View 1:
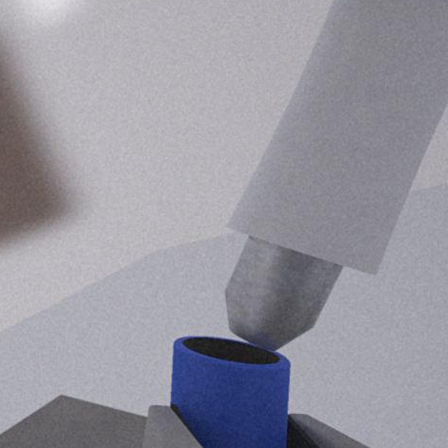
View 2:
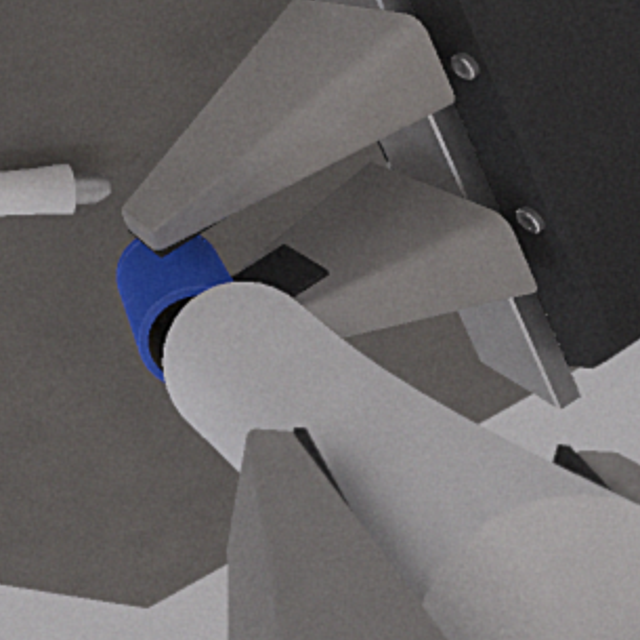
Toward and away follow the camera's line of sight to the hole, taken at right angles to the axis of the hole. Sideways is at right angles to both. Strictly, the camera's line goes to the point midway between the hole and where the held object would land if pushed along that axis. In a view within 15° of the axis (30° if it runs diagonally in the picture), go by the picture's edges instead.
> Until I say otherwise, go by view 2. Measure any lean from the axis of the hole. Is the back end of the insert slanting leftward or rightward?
It slants rightward.
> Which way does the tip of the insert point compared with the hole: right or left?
Left
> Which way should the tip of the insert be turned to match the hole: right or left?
Right
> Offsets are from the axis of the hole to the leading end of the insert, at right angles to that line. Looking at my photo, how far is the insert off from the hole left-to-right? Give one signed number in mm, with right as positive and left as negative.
+2.1 mm
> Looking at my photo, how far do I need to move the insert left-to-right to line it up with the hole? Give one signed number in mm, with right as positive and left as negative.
-2.1 mm
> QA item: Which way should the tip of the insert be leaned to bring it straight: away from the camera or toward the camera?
The tip should be leaned 16° toward the camera.
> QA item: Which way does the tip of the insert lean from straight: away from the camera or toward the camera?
The tip leans 16° away from the camera.
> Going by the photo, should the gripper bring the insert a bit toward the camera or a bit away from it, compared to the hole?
A bit away from the camera, 3.5 mm.
